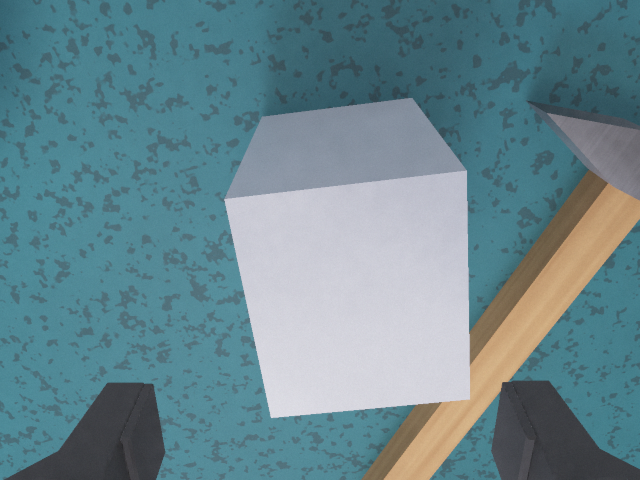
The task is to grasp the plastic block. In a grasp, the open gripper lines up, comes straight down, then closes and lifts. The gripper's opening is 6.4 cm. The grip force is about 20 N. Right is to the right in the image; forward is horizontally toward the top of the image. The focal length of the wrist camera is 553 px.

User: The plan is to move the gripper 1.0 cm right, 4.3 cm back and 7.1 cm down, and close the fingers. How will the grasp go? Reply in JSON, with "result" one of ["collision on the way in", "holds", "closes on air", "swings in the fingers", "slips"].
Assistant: {"result": "slips"}

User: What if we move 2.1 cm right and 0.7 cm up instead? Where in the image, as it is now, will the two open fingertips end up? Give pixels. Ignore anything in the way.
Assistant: (265, 446) and (623, 444)

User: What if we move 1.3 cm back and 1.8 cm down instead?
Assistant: (188, 405) and (465, 404)

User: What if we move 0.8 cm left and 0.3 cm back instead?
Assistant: (122, 430) and (453, 428)

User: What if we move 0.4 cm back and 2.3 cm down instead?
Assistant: (188, 358) and (465, 357)
